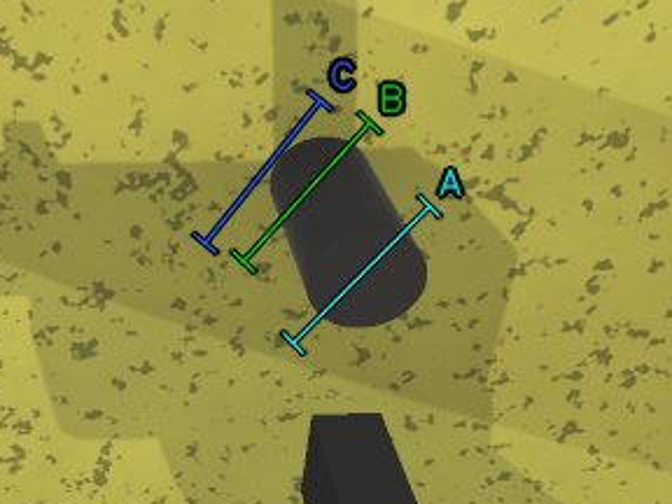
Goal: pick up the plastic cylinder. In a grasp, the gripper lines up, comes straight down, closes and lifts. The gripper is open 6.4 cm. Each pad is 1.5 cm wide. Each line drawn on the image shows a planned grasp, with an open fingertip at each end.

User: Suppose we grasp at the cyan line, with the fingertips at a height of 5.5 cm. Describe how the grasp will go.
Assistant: It's held firmly, and lifts cleanly.
